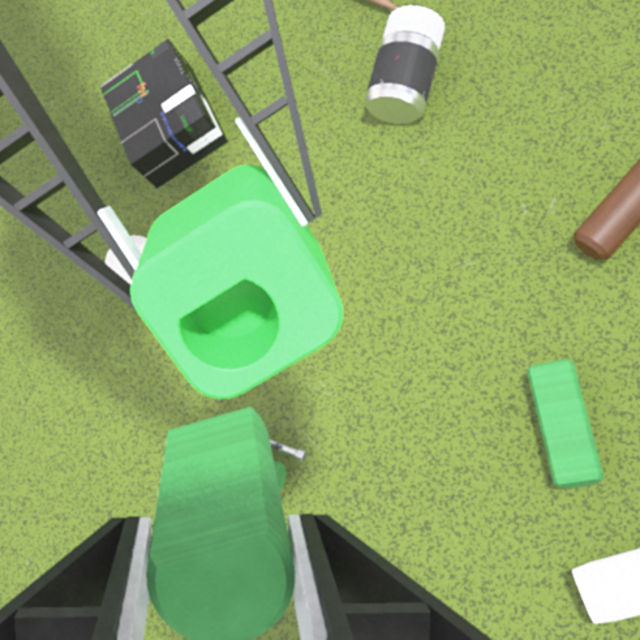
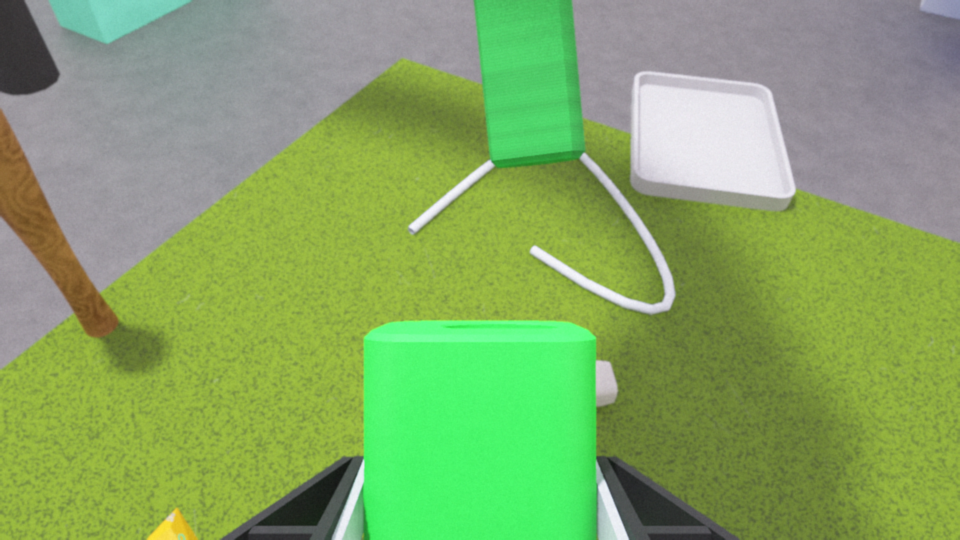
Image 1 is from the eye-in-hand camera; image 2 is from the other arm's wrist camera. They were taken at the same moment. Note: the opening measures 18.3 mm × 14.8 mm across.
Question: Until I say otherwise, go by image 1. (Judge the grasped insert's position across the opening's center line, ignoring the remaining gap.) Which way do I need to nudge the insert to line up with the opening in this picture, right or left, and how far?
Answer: Right, 1.5 mm
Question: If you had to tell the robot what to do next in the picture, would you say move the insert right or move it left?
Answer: I'd say move it right.
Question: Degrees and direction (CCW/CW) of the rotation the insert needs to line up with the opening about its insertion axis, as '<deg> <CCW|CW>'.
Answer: 16.8 CCW
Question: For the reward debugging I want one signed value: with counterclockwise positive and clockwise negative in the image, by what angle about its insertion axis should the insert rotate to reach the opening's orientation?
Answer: 16.8°
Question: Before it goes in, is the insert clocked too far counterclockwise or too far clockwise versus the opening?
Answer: clockwise
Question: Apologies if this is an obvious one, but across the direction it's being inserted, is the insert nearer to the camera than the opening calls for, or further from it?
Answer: further
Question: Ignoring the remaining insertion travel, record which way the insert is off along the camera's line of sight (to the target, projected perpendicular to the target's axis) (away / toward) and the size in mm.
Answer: Away, 9.5 mm
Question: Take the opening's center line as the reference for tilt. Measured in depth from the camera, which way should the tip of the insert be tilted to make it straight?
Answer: Toward the camera
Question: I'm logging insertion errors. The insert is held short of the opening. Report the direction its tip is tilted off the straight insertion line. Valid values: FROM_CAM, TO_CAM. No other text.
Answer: FROM_CAM
